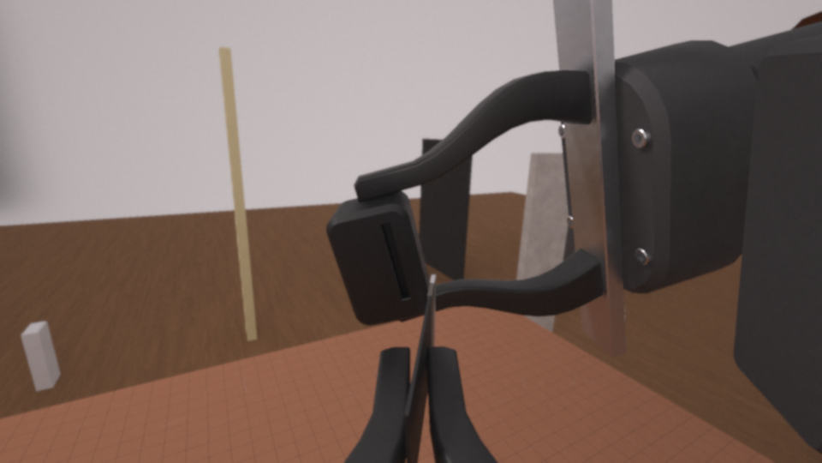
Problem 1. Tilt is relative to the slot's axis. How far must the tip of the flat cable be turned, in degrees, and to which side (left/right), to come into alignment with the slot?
8 degrees, left
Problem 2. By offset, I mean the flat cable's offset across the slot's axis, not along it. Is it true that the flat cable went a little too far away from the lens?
Yes
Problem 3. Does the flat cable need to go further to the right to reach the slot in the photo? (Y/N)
N
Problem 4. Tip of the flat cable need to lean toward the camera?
No
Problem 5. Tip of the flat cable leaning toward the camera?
Yes
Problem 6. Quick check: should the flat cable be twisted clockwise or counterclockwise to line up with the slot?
counterclockwise
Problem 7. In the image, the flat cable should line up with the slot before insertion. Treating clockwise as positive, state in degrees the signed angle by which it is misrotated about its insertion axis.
+12°
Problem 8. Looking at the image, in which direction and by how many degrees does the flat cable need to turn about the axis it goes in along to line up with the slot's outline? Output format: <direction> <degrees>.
counterclockwise 12
